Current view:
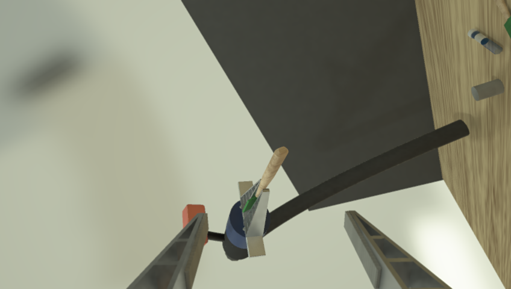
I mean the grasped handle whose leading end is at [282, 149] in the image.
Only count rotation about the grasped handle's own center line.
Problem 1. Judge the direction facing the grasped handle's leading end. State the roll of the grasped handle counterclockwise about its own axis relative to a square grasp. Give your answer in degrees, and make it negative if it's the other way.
24
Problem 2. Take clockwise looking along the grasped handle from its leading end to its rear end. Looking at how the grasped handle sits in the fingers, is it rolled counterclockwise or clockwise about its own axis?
counterclockwise
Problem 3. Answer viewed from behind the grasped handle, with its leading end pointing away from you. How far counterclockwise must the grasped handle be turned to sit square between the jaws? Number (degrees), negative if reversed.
24
